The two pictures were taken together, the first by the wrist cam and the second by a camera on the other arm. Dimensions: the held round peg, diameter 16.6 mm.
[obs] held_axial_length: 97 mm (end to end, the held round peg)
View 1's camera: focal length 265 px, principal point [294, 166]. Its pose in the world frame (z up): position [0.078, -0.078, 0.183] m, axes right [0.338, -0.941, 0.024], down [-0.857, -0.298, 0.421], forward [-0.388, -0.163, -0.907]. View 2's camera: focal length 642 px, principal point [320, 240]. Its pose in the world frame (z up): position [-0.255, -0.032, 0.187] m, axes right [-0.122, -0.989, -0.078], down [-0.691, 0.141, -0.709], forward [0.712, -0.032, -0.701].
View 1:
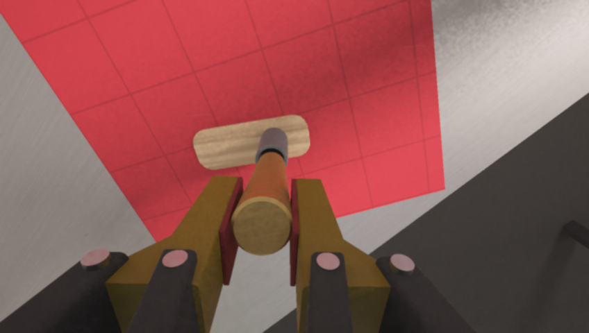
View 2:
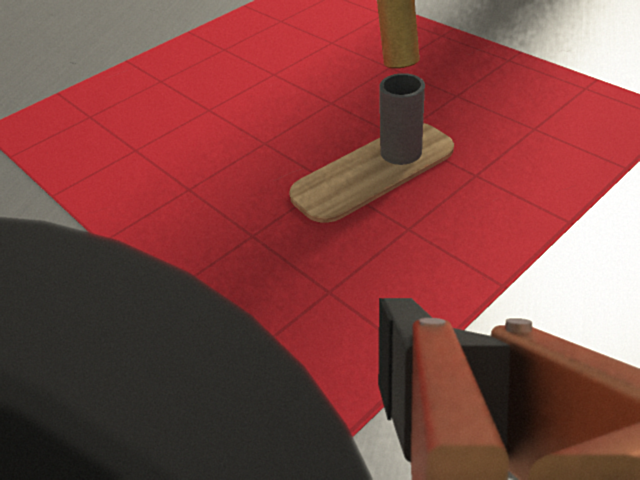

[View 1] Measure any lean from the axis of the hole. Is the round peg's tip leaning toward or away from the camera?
It's leaning away from the camera.
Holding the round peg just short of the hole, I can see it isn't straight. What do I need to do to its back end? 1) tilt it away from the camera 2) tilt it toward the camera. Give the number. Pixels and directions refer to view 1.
1
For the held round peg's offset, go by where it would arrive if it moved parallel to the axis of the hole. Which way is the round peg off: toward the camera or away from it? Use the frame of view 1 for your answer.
Toward the camera, 1.5 mm.
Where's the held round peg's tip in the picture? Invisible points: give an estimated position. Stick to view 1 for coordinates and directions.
[271, 165]
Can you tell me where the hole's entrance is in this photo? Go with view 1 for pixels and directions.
[271, 160]
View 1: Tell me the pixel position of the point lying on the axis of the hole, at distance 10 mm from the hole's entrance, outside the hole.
[270, 167]
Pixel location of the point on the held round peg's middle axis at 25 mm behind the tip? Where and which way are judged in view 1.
[270, 173]
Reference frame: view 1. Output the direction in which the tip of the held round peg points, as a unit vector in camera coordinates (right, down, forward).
[-0.06, -0.17, 0.98]
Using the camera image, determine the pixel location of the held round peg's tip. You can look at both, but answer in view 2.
[401, 63]
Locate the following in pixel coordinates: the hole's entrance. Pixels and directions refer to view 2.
[402, 84]
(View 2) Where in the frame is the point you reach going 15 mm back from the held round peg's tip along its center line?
[398, 30]
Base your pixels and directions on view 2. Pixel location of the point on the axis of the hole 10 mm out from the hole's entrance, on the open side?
[402, 65]
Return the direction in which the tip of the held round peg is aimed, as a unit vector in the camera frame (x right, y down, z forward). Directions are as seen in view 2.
[0.16, 0.85, 0.50]
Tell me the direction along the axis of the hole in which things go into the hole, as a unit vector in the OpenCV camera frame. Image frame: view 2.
[0.08, 0.71, 0.70]
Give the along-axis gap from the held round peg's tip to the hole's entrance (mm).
10.3 mm
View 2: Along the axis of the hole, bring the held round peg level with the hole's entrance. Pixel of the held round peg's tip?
[401, 82]
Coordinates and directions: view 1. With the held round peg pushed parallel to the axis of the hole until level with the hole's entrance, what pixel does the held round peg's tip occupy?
[272, 158]
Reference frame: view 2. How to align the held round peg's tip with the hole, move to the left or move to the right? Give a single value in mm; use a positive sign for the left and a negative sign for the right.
-0.2
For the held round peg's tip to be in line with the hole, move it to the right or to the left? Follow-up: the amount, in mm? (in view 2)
Right, 0.2 mm
